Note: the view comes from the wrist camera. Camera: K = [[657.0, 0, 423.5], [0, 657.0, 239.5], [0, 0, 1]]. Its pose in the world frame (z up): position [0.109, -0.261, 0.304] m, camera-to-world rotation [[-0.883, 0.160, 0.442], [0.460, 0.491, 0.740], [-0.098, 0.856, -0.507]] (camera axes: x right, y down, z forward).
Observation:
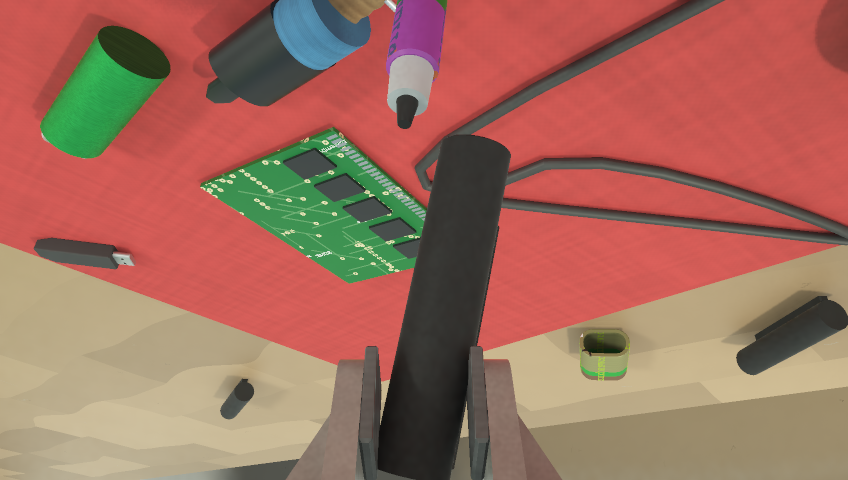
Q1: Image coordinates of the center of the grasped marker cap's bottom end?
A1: (476, 148)

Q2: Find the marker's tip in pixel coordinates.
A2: (404, 124)

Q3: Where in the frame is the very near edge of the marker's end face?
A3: (404, 119)

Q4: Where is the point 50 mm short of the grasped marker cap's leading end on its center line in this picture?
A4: (414, 455)

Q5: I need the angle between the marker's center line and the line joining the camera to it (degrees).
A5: 50°

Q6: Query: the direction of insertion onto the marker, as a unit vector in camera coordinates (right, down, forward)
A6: [0.10, -0.86, 0.51]

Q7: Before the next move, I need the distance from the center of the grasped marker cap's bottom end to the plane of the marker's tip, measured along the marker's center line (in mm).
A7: 2 mm

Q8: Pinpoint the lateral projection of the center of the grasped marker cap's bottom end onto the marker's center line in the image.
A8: (402, 136)

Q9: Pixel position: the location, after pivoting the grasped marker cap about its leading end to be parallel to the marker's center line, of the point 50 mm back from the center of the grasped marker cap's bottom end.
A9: (453, 453)

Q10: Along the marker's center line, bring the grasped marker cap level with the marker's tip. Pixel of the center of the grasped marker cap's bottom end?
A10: (477, 137)

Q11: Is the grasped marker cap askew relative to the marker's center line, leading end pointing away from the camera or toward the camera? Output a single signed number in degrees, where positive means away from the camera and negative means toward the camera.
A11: -17

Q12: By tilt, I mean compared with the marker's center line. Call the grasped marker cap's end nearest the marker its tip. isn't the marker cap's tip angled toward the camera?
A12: yes

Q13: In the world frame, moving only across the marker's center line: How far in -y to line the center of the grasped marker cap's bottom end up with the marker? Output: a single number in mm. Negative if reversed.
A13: +7

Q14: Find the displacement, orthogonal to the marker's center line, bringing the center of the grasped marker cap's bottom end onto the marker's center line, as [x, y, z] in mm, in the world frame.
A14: [10.1, -7.4, 0.0]

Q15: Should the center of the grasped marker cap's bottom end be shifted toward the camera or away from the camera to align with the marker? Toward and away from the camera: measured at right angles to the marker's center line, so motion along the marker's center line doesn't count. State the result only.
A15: Toward

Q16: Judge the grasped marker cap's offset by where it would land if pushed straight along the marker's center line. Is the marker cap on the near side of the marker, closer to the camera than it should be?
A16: No

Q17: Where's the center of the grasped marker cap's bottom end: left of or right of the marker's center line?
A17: Right

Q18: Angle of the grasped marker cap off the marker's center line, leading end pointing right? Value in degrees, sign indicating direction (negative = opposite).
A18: +6

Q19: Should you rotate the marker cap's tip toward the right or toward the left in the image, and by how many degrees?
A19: Toward the left, 6°

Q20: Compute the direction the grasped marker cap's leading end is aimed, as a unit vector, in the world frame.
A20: [-0.23, -0.21, -0.95]
